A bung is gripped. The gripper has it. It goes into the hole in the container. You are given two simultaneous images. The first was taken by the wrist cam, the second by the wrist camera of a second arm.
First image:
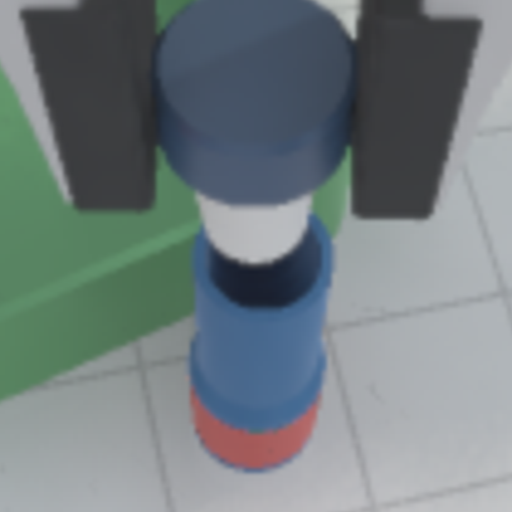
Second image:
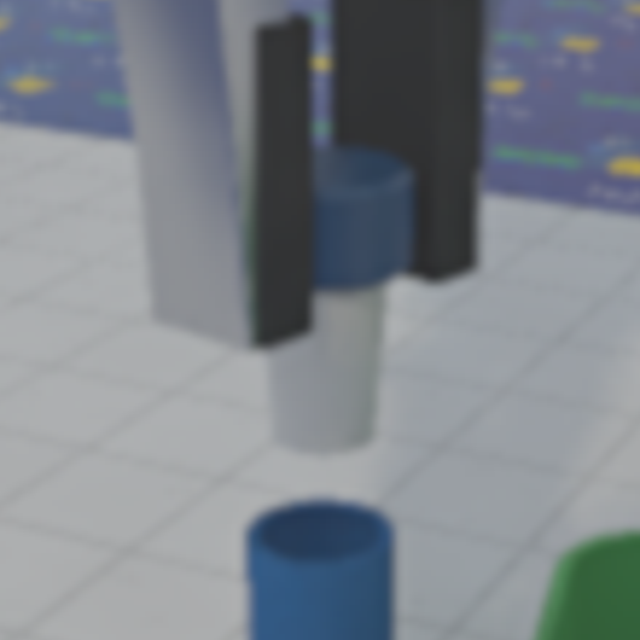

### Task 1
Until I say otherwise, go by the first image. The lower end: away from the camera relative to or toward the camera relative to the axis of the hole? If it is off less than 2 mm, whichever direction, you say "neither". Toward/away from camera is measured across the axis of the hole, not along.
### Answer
neither
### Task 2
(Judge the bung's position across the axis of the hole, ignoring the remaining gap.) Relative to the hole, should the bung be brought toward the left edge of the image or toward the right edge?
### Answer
It should be brought toward the right edge.
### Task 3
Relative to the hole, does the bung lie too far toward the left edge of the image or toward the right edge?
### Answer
It lies too far toward the left edge.
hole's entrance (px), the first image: (263, 256)
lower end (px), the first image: (255, 215)
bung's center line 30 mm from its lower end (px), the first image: (254, 92)
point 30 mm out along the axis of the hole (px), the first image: (270, 149)
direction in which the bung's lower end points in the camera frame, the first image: [-0.02, 0.35, 0.94]
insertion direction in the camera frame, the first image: [-0.05, 0.35, 0.93]
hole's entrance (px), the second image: (320, 532)
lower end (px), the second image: (323, 434)
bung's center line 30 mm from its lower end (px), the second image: (323, 214)
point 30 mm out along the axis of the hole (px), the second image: (317, 320)
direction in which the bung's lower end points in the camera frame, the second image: [-0.02, 0.95, 0.30]
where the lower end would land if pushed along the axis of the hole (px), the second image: (324, 527)
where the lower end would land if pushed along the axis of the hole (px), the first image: (253, 259)
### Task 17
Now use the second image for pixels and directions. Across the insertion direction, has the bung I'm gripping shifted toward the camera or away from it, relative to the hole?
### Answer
It has shifted away from the camera.
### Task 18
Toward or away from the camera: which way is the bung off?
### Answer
Away from the camera
